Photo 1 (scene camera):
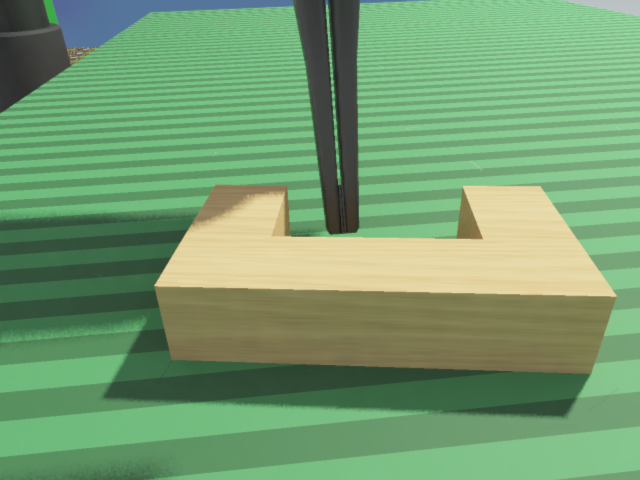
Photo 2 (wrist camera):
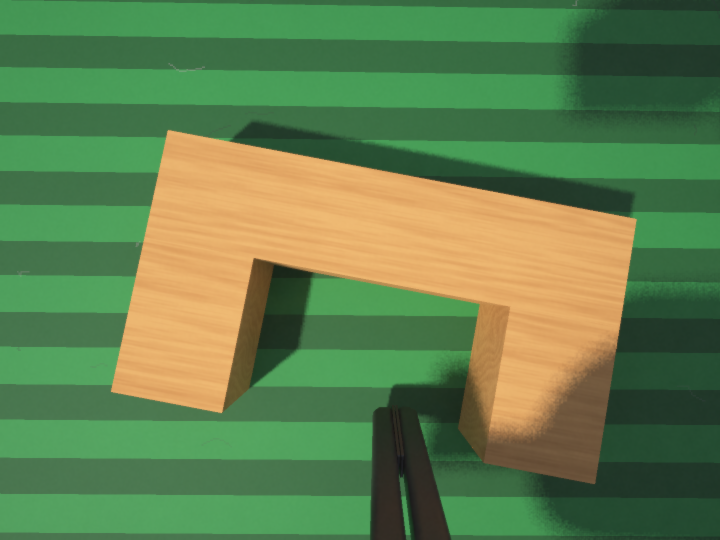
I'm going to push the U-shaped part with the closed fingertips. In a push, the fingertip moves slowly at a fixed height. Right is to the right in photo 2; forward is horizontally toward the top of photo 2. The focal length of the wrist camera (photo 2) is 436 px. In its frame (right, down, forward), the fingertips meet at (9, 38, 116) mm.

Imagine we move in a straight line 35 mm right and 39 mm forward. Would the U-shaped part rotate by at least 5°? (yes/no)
yes

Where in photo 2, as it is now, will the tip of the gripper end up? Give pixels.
(524, 269)
